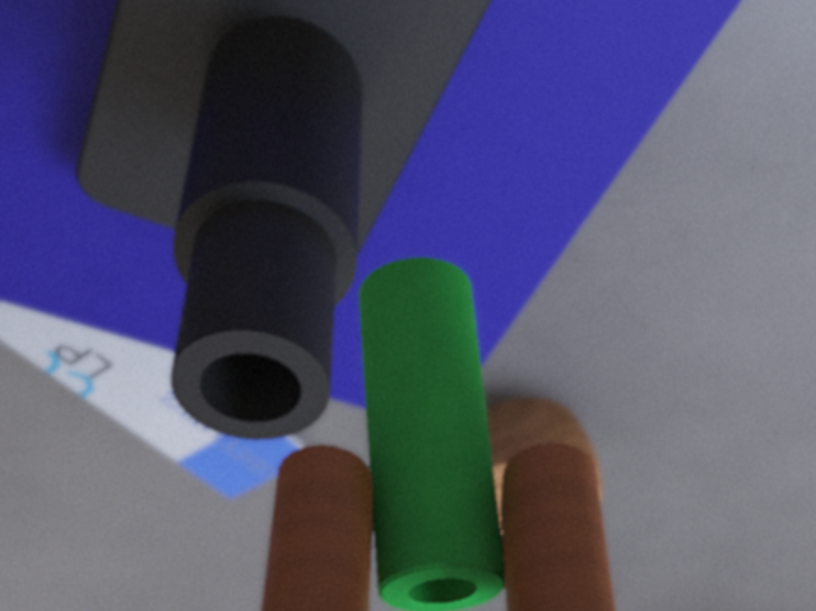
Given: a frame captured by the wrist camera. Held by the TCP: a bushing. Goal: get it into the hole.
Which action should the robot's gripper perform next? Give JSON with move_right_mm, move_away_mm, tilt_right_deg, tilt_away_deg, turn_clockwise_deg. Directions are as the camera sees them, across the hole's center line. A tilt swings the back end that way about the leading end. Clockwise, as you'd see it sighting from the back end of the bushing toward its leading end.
{"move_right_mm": -13.1, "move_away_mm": 15.9, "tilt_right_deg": -5, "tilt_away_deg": -11, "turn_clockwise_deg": 0}
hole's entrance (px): (250, 388)
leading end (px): (415, 293)
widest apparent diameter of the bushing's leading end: 113 px
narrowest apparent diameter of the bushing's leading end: 69 px
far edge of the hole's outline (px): (251, 422)
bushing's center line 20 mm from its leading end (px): (436, 528)
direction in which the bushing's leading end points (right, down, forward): [-0.08, -0.89, 0.44]
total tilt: 11.9 degrees
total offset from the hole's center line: 21 mm
